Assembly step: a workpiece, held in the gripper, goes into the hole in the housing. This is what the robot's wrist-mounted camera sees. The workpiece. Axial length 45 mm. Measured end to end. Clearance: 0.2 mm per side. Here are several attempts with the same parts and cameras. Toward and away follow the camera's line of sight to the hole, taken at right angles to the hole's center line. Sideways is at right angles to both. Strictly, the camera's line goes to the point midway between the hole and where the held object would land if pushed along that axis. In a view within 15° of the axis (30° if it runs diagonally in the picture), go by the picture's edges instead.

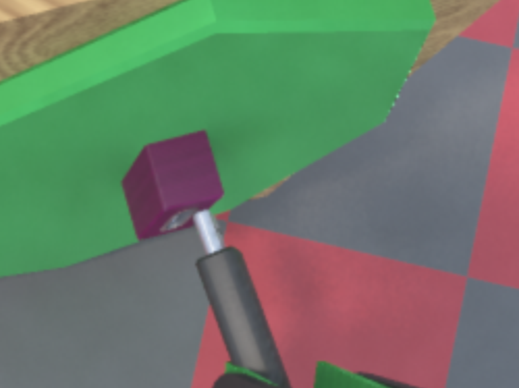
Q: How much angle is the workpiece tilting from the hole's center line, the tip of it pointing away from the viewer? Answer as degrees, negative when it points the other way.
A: -2
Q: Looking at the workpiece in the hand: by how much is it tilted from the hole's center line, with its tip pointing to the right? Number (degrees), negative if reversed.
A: -4
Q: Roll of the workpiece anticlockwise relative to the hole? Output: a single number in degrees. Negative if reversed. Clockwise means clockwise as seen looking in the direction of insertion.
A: 30
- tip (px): (203, 214)
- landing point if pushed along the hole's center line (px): (202, 212)

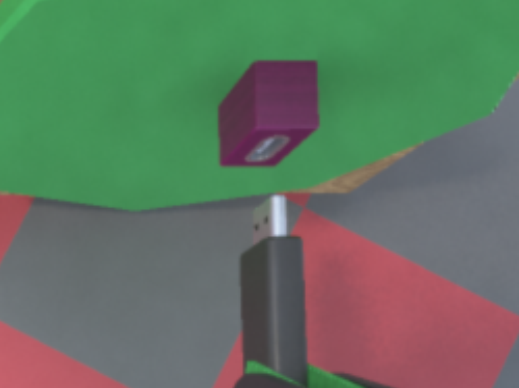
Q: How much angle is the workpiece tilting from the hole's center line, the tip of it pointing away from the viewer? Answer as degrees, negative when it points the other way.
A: 0
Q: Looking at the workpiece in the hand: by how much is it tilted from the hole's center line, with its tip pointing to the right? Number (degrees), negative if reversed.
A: 0
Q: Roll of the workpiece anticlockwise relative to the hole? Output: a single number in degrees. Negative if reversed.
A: 0
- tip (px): (268, 203)
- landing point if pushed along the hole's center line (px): (266, 149)

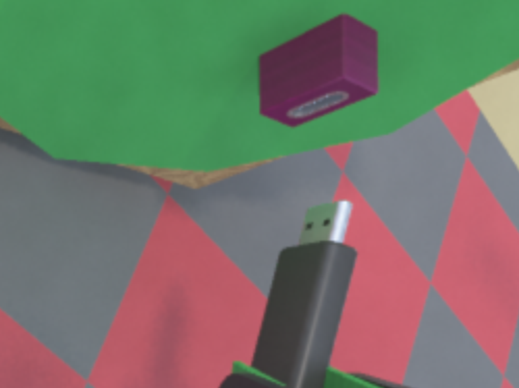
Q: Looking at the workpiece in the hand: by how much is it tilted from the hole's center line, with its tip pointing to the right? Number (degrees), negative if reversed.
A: 14
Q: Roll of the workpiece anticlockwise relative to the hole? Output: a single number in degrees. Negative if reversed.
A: 15
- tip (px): (329, 206)
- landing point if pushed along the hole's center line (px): (327, 81)

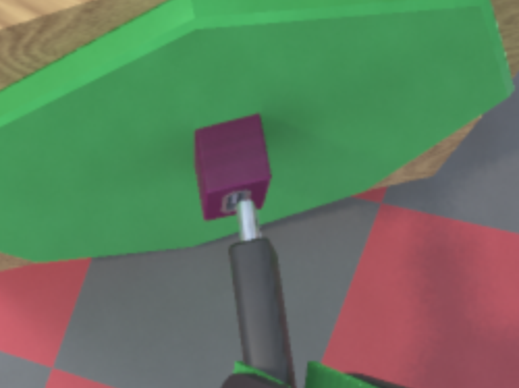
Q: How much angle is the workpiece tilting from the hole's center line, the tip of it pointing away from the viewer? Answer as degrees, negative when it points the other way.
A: 2
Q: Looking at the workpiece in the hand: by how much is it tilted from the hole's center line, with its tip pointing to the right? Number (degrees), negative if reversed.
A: 2
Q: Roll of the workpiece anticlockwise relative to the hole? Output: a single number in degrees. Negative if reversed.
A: 12
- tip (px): (246, 207)
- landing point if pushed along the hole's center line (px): (244, 196)

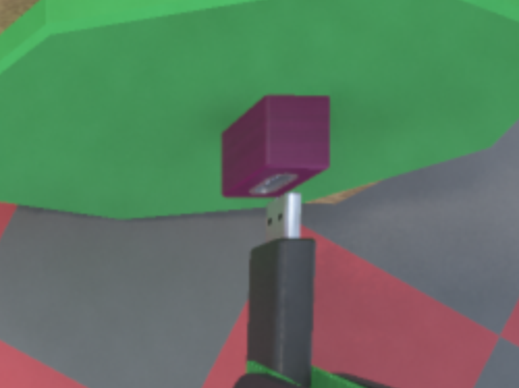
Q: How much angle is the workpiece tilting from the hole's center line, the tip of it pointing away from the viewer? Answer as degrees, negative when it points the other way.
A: -3
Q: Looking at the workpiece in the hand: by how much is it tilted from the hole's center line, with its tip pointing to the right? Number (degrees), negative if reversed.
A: 2
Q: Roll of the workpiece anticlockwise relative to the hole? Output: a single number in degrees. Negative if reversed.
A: 3
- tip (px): (283, 198)
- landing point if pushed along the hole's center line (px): (283, 182)

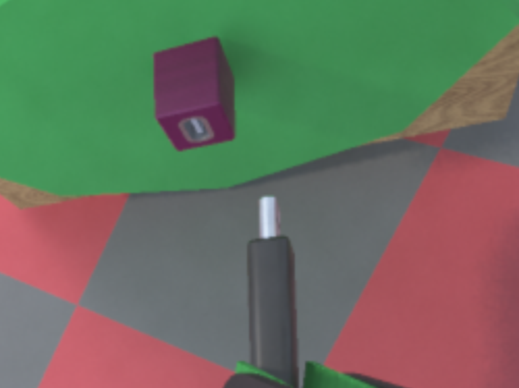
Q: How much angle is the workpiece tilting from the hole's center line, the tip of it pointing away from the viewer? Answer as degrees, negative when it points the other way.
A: 0
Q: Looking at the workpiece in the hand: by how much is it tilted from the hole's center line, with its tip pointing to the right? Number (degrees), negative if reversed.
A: 0
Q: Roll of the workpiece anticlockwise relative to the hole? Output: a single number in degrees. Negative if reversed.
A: -1
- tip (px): (269, 203)
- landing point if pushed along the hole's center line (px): (266, 127)

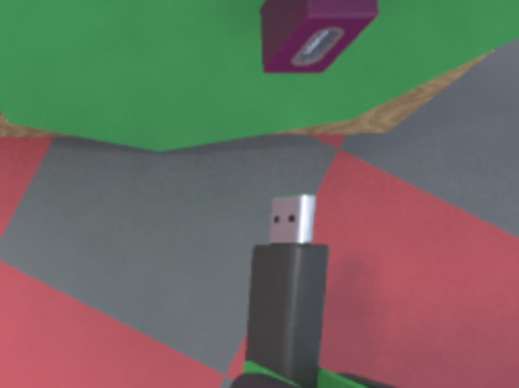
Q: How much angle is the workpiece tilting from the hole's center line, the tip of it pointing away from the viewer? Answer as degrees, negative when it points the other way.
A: -15
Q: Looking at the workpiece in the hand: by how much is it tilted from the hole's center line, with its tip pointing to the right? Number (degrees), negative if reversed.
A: 7
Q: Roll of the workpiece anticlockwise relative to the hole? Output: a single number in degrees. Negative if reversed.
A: -10
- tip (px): (293, 196)
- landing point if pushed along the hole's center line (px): (287, 57)

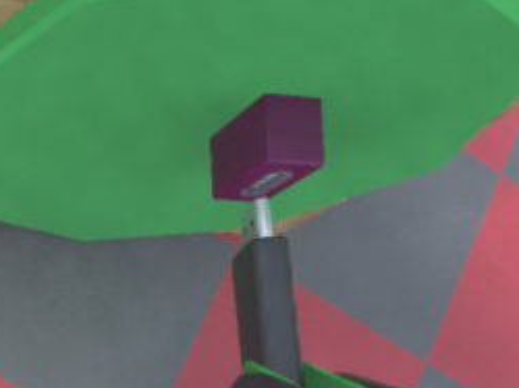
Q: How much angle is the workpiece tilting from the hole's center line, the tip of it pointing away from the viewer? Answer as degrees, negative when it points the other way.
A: 0
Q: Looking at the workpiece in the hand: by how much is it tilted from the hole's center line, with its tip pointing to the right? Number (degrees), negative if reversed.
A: -3
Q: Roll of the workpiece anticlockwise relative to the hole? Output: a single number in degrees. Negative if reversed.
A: 16
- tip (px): (254, 207)
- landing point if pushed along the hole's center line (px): (253, 192)
